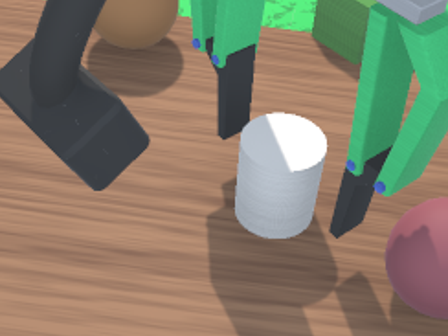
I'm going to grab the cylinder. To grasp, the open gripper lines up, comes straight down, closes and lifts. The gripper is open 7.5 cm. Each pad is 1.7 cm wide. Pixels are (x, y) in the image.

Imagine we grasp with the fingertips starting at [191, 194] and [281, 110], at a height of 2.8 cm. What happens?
A finger catches its edge, and pushes it aside.
